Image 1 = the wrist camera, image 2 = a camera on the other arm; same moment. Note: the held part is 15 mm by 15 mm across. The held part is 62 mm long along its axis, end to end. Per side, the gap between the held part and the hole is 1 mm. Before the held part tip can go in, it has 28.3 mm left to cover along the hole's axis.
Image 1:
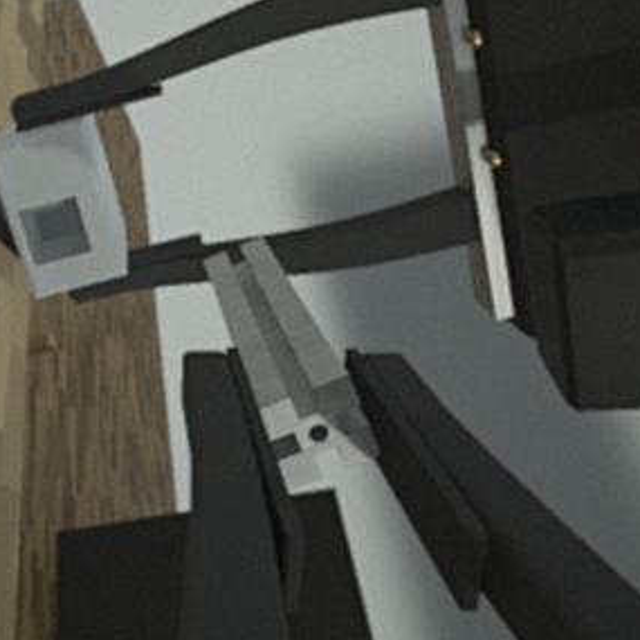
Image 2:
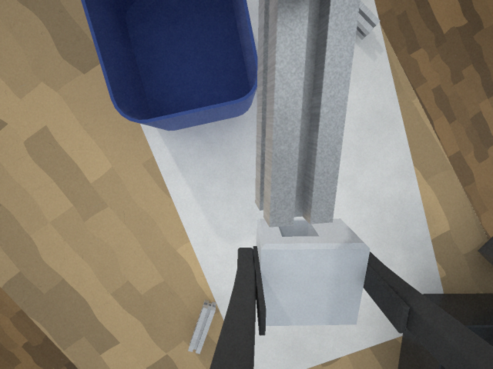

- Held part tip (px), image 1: [244, 275]
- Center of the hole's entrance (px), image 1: [55, 231]
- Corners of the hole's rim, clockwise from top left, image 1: [17, 211], [75, 195], [92, 251], [35, 266]
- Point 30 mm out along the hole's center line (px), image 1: [43, 272]
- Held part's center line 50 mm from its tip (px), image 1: [298, 390]
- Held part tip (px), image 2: [290, 211]
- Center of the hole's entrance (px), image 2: [296, 227]
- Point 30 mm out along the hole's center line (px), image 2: [300, 167]
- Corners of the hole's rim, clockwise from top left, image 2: [276, 220], [308, 220], [319, 236], [281, 236]
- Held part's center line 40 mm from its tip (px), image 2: [301, 31]
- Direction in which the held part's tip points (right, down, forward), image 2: [-0.01, 0.96, 0.28]
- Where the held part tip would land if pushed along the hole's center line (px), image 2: [284, 301]
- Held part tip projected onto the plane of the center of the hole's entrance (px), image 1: [225, 236]

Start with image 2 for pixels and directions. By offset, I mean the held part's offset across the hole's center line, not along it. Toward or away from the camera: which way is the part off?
Toward the camera

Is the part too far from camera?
No

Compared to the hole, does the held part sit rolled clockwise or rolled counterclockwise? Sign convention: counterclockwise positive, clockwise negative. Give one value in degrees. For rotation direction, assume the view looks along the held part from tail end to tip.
9

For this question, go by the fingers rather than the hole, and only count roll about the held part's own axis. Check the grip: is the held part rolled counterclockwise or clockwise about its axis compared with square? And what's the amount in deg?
Counterclockwise, 25°

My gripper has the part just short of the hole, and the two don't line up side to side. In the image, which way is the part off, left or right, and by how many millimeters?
Left, 2 mm

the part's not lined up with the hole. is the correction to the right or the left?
to the right

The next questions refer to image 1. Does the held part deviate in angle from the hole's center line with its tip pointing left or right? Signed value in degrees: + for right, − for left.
0
